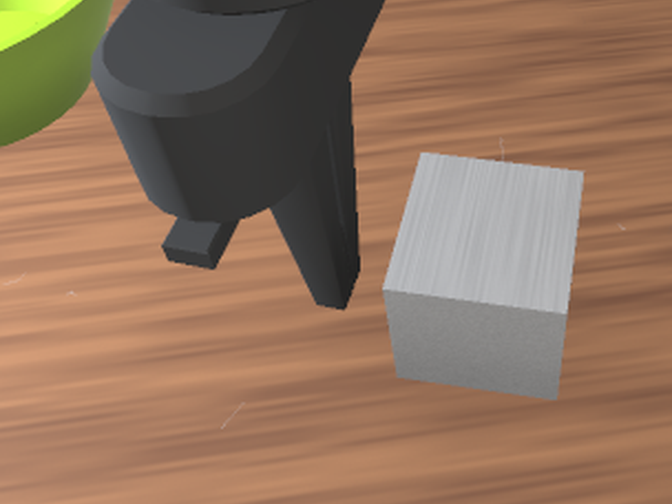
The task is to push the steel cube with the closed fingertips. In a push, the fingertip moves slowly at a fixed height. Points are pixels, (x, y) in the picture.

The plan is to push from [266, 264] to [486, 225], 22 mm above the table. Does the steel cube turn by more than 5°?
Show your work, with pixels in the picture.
In the picture, it goes mostly right.
The center of mass is at [489, 276].
The push's line passes above the center of mass.
Pushing right, above the center of mass, turns it clockwise.
Answer: Yes.
